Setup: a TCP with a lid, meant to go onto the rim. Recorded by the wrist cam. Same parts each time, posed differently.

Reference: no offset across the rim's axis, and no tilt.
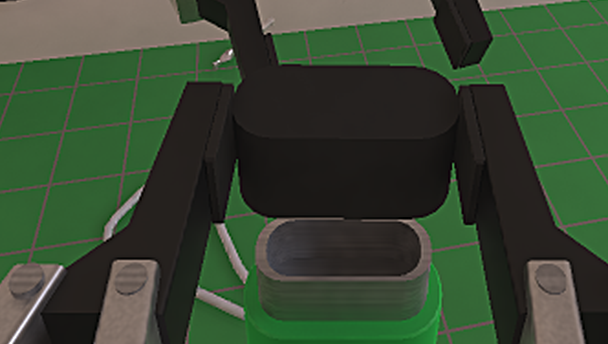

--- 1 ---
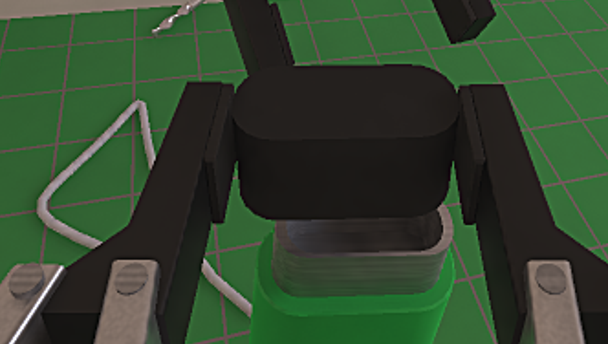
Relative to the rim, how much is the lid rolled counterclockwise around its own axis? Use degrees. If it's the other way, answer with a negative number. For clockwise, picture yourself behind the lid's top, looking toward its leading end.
-3

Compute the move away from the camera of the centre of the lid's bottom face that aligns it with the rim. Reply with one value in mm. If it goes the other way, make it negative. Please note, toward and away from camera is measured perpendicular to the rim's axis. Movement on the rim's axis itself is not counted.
1.5

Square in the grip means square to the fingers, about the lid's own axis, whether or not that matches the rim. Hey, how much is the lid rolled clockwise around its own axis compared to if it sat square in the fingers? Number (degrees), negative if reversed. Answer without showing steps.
-2

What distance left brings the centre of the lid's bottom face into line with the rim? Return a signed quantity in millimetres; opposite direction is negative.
-6.7

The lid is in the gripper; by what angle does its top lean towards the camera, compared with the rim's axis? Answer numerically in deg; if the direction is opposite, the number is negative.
-1

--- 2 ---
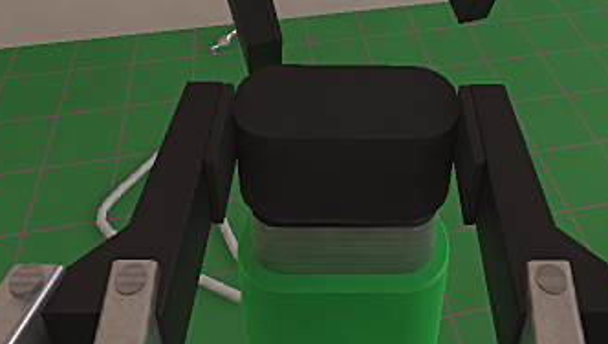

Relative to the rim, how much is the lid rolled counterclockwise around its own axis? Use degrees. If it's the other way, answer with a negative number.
0

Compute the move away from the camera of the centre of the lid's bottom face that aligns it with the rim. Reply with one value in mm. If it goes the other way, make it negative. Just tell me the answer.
-0.8

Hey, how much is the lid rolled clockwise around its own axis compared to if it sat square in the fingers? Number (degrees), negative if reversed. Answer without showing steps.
0

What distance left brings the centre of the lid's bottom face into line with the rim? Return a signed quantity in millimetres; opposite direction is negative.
0.1

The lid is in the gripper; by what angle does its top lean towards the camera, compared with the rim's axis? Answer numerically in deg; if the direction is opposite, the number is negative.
0

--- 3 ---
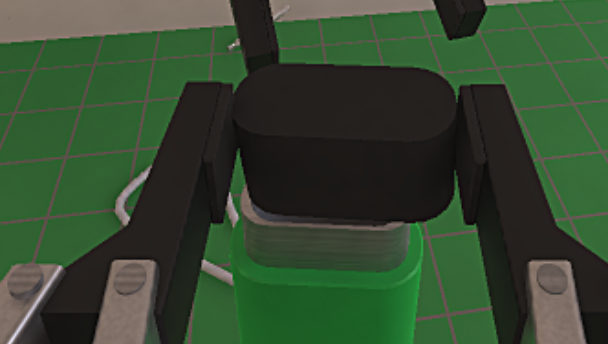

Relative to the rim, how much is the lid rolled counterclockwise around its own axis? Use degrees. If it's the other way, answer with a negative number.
-4

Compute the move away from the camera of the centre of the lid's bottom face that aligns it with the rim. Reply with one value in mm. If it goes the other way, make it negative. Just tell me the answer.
8.9

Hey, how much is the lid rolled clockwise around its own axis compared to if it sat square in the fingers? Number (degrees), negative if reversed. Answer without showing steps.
7

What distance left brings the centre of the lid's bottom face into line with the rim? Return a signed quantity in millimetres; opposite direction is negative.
5.5

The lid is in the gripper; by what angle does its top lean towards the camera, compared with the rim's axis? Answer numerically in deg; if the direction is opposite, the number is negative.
0

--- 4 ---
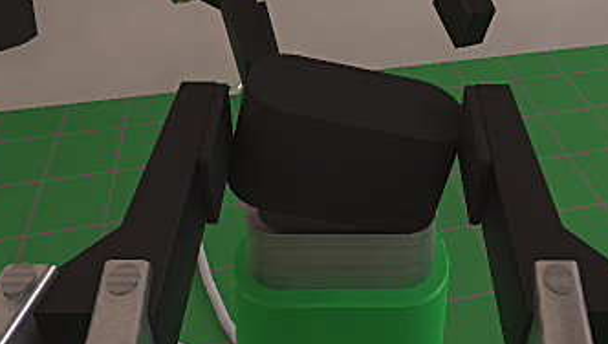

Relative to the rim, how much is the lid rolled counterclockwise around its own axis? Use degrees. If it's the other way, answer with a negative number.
0

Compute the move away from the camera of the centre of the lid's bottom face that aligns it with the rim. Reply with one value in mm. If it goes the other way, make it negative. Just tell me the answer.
0.6

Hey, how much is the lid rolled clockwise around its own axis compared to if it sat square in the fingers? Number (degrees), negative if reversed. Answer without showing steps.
0

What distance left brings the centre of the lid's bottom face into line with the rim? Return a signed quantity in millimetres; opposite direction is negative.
-2.2

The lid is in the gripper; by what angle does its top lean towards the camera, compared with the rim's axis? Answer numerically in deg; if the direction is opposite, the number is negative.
-2

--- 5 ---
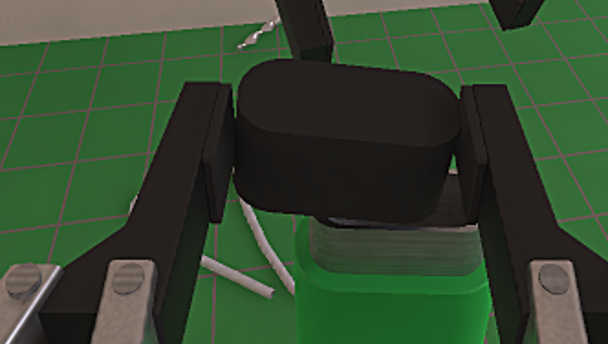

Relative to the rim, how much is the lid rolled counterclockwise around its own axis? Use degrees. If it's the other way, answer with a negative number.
1

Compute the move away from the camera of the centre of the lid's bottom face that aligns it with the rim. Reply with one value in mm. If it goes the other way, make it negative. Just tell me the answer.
1.8

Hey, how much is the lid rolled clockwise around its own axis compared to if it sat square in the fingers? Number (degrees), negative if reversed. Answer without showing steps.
1

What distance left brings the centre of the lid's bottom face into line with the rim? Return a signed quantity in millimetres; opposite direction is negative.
-14.4

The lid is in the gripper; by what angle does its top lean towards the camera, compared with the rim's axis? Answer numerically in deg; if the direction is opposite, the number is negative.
0

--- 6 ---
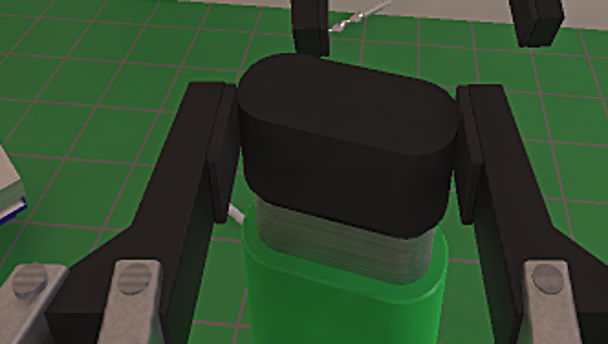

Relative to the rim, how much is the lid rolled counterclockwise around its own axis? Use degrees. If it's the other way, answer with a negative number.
0

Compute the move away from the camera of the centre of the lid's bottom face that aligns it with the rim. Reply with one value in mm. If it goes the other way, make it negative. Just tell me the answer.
0.4

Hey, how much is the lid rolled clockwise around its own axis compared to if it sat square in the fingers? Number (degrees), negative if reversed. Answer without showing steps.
16

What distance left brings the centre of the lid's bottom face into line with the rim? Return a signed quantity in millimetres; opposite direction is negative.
0.1

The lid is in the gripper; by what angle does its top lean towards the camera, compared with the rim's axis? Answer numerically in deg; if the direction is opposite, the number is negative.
0

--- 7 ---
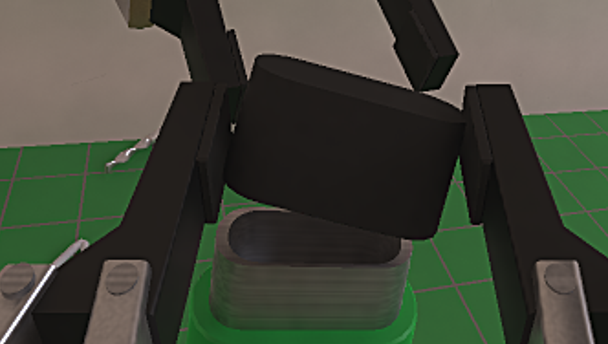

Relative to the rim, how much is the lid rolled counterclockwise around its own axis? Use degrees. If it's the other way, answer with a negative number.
-6

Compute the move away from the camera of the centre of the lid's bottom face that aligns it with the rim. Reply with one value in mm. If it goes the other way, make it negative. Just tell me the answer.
1.7

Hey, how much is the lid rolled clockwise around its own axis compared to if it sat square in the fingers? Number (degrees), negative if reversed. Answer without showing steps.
-4

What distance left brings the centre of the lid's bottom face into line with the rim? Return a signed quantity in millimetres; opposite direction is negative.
1.6

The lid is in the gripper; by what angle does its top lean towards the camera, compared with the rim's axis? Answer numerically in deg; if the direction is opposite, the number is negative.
-17
